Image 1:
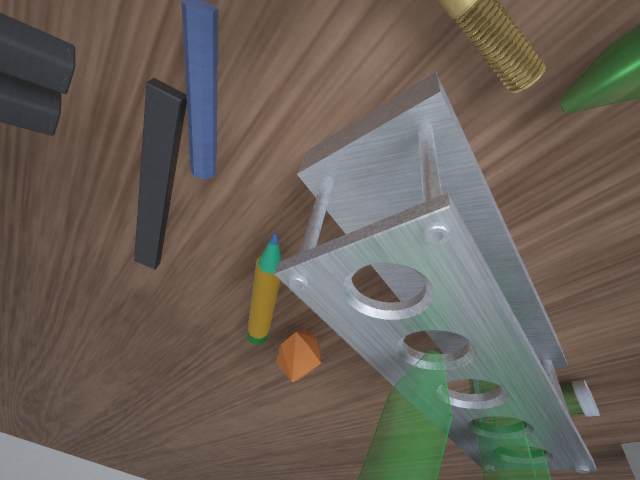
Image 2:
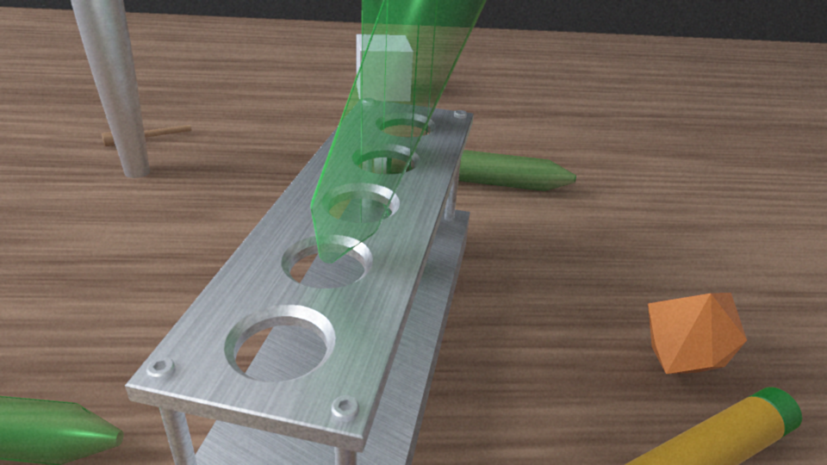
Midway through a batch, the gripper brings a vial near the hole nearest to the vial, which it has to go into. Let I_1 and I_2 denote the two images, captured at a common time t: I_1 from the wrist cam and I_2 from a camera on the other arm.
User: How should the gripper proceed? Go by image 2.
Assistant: Swing the vial's tail end 17° left and 10° away from the camera, pivoting on its tip. Then guide it straight in.
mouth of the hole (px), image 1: (435, 351)
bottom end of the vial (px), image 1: (435, 354)
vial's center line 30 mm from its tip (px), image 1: (407, 445)
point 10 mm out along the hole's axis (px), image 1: (437, 379)
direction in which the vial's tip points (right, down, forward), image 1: [0.46, -0.72, 0.52]
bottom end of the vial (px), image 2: (327, 257)
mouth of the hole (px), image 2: (327, 259)
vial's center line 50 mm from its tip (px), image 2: (386, 114)
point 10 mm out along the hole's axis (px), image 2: (326, 231)
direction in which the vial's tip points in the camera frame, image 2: [-0.37, 0.70, 0.61]
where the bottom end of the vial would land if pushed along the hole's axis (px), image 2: (327, 260)
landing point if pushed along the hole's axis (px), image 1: (435, 351)
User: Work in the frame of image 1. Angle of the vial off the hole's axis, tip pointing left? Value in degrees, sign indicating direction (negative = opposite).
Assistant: -19
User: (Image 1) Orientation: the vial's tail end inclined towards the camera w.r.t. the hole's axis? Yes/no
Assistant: no
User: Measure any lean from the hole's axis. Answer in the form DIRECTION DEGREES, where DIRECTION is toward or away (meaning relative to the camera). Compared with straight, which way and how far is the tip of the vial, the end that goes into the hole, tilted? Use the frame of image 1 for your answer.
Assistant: toward 5
